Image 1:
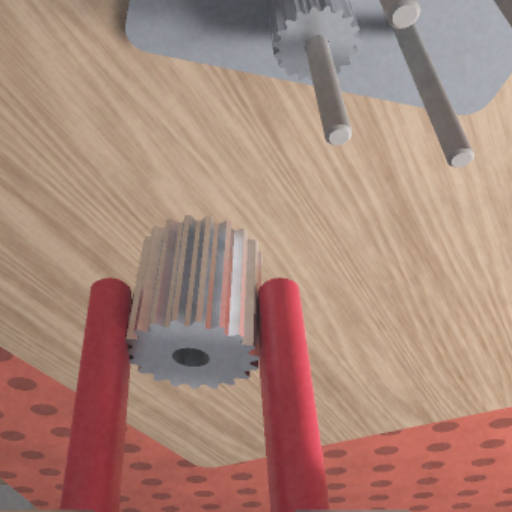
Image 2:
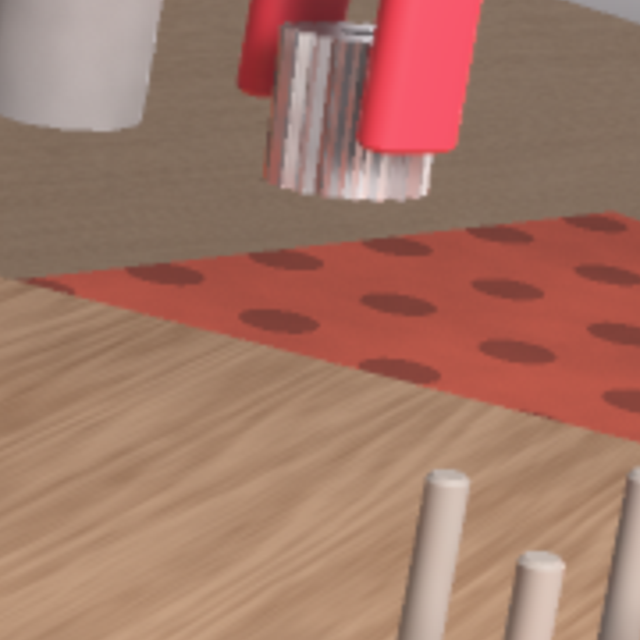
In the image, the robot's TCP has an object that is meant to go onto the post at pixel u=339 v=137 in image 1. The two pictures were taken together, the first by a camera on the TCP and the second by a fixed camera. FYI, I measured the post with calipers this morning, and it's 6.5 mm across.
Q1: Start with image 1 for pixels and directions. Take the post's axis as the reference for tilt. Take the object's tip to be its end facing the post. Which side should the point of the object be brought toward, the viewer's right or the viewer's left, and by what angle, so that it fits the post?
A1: The viewer's left, 5.0°
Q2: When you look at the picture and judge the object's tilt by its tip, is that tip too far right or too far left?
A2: The tip is too far right.
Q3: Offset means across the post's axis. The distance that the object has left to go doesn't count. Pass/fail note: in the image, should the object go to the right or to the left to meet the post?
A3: To the right
